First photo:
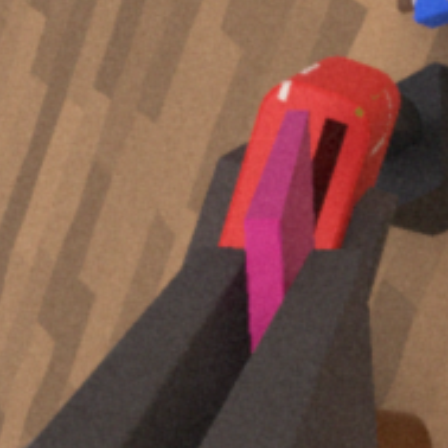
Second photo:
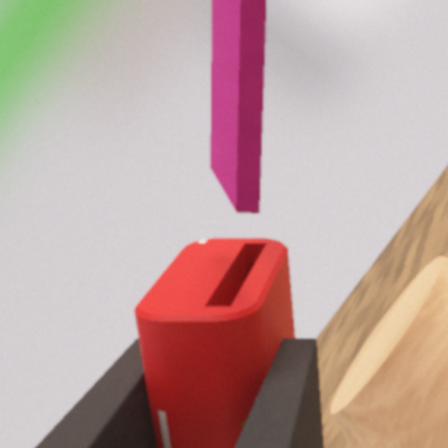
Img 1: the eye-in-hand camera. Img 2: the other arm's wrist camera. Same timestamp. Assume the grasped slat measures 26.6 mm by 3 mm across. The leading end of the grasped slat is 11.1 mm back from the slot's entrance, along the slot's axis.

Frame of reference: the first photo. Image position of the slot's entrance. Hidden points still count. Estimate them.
[310, 208]

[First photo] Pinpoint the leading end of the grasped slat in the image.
[302, 206]

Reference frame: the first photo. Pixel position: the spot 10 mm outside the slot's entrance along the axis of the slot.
[299, 220]

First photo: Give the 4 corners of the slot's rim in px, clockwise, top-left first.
[325, 116], [348, 124], [294, 296], [272, 288]

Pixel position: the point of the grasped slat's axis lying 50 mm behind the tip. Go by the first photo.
[288, 282]

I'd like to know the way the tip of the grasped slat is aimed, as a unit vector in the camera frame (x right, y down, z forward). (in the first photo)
[-0.14, -0.29, 0.95]

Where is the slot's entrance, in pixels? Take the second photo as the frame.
[238, 272]

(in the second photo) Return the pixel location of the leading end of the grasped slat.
[232, 189]

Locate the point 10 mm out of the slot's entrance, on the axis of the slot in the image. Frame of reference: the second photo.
[230, 202]

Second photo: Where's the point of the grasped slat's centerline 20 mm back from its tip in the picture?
[236, 34]

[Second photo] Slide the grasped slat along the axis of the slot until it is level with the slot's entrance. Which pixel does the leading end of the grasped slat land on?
[241, 266]

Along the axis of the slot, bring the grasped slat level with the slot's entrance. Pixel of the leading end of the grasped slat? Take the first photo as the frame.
[314, 193]

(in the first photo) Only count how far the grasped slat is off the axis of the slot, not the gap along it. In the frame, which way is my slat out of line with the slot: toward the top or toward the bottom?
top

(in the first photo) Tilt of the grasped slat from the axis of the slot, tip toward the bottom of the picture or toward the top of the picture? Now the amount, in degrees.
down, 1°

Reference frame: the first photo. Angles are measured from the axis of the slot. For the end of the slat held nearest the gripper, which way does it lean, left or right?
right

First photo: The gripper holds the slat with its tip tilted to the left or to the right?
The tip is tilted to the left.

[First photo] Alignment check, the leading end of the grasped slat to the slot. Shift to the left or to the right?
left

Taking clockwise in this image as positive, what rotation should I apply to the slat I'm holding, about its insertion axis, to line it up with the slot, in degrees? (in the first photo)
+19°

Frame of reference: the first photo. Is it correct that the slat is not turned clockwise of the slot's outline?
Yes

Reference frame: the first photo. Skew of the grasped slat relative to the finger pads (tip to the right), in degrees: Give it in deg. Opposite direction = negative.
-11

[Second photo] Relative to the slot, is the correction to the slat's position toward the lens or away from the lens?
Toward the lens

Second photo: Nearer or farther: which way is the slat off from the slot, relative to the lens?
Farther
